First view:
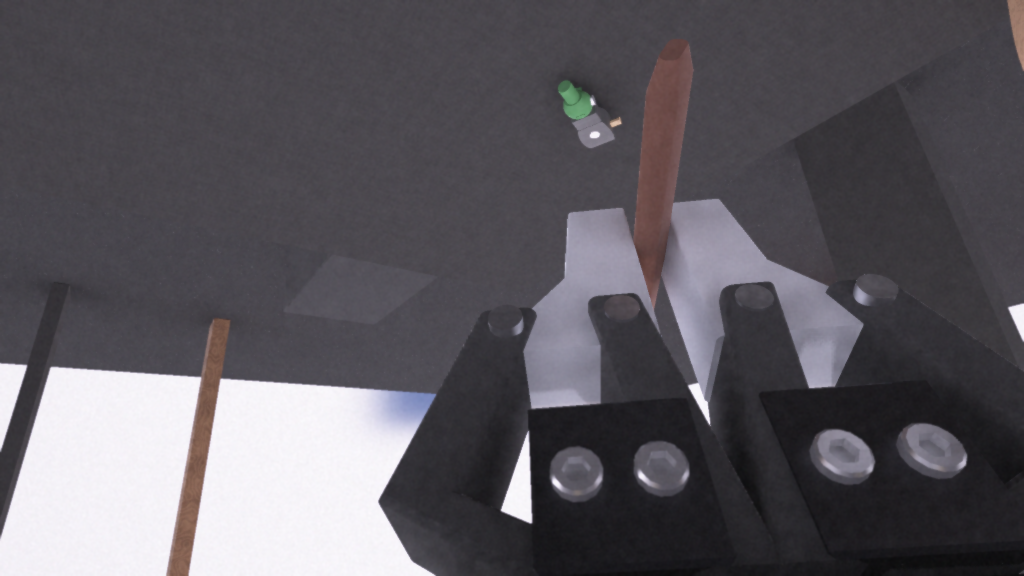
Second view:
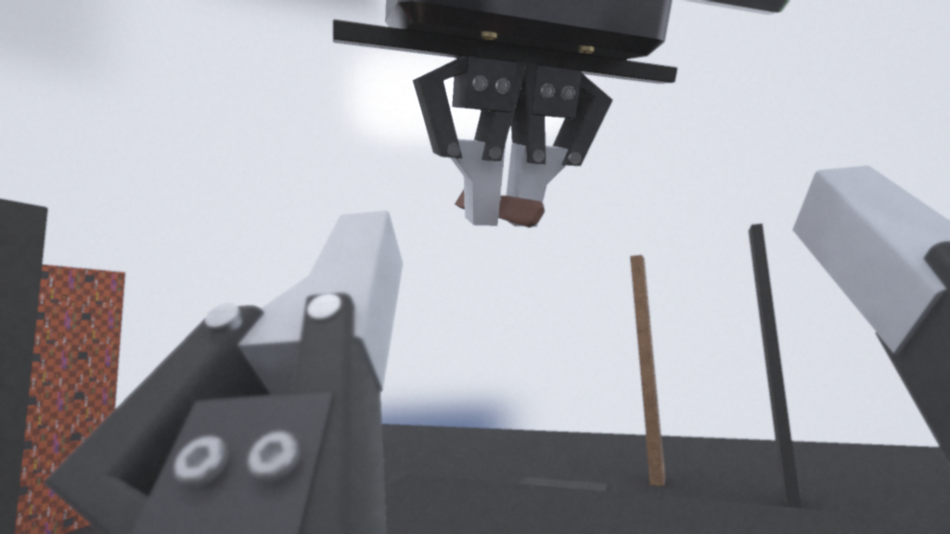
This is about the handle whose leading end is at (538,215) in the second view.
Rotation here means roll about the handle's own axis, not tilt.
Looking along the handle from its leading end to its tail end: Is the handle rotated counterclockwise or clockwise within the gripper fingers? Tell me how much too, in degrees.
clockwise, 29°
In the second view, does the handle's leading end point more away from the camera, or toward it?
toward
